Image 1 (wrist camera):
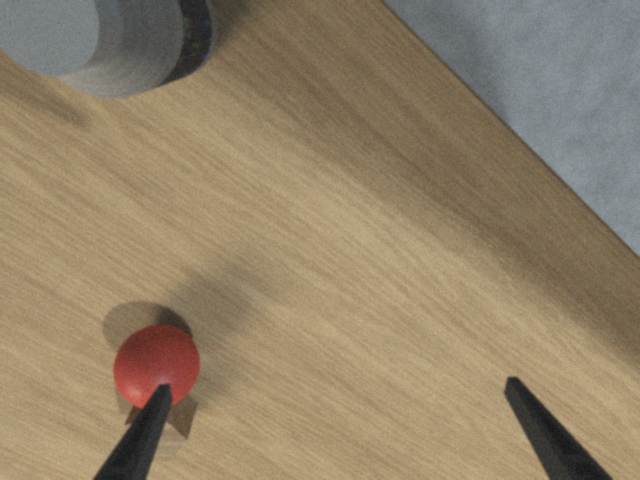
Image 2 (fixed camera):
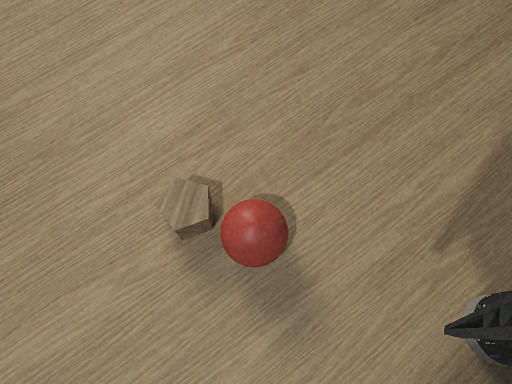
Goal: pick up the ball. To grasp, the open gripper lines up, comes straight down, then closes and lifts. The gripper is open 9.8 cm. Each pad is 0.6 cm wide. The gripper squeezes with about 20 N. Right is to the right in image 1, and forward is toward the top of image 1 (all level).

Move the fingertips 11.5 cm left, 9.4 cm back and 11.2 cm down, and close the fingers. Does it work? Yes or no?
Yes

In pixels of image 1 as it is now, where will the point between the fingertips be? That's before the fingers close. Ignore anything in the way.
[132, 380]

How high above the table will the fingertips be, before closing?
2.9 cm
